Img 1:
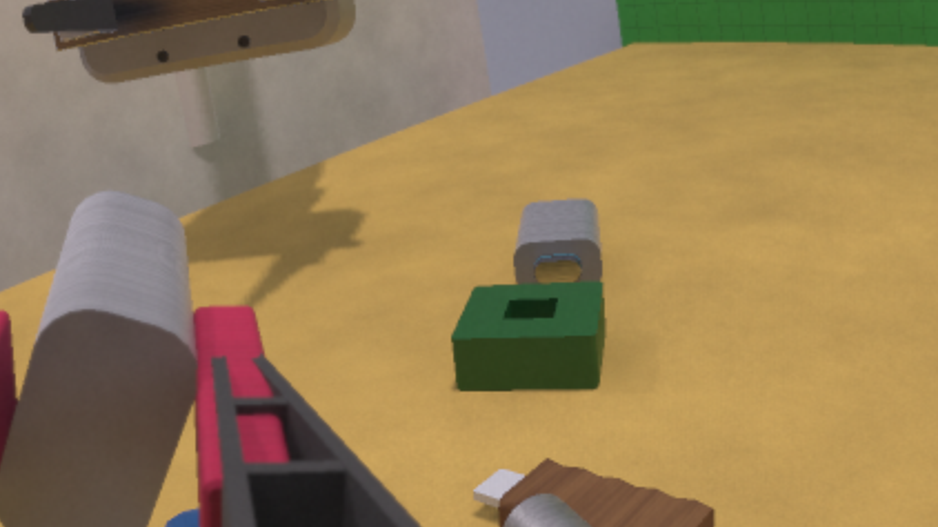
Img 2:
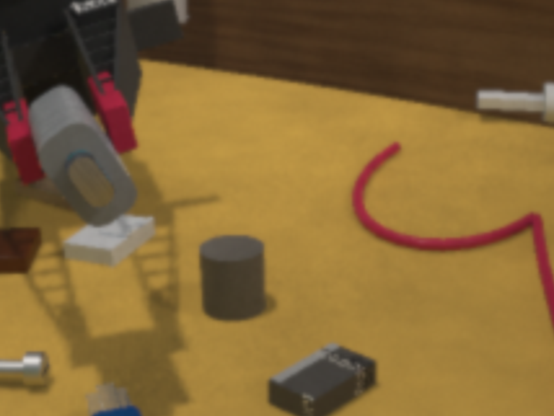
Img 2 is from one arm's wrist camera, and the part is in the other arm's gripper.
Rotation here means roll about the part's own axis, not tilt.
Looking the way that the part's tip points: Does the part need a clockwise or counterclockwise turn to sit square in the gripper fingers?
Counterclockwise
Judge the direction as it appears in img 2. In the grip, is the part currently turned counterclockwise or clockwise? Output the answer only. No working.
Counterclockwise
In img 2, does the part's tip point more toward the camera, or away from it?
Toward
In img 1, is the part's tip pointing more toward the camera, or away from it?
Away
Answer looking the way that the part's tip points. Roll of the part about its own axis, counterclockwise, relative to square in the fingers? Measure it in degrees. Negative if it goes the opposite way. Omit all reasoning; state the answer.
-19
